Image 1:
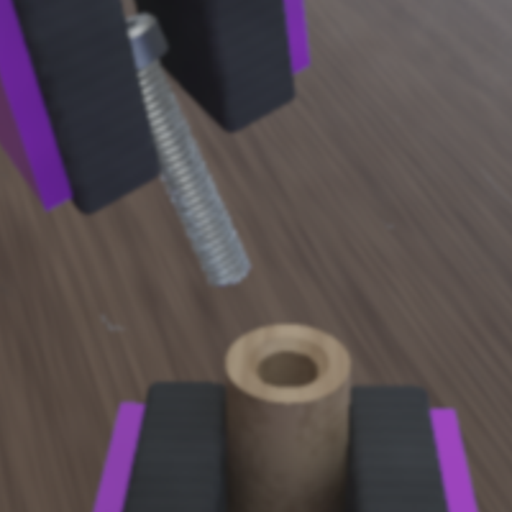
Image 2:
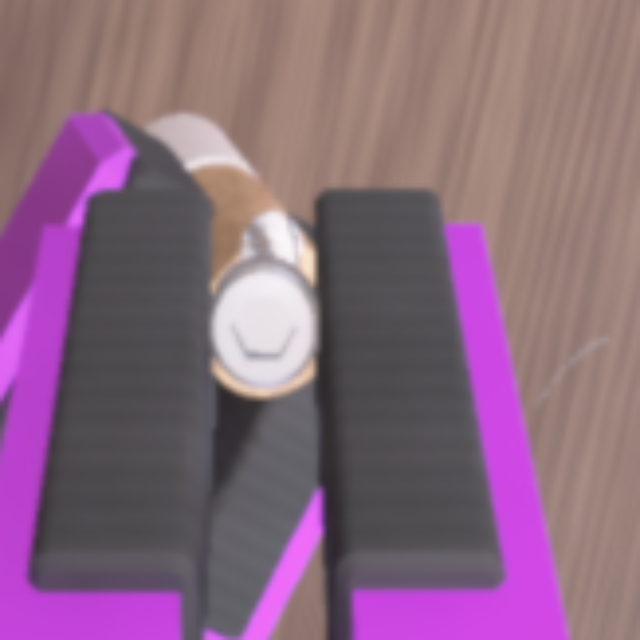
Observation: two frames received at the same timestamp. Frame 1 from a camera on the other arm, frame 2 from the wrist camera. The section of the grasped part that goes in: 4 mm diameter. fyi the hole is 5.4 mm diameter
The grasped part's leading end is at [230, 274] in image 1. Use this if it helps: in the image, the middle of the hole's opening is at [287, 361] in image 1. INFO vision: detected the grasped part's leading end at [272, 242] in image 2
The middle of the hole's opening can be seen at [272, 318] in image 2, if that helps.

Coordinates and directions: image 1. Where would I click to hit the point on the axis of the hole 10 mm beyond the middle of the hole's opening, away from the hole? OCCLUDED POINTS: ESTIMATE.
[289, 256]
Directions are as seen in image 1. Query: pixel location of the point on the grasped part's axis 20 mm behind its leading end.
[141, 77]
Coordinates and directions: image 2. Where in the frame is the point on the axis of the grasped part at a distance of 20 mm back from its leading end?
[265, 308]
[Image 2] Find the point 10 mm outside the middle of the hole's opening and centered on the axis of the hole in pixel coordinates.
[318, 386]
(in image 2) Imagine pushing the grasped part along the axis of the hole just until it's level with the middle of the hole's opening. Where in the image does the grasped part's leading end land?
[252, 214]
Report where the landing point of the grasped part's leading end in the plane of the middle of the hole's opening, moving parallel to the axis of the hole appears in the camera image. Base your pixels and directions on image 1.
[230, 322]
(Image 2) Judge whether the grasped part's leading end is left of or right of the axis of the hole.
left
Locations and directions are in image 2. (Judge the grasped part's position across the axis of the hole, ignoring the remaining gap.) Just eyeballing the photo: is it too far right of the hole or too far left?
It's too far left.
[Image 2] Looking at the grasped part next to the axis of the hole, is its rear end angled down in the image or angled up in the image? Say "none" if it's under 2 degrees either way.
up
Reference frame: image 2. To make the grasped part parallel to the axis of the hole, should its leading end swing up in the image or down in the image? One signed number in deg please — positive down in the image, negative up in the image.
-12
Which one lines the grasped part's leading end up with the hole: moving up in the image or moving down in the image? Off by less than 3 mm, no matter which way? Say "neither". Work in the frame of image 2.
down
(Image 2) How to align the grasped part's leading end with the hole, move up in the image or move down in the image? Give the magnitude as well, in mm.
down, 7.4 mm
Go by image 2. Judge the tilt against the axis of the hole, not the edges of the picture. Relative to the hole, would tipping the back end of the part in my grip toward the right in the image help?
Yes
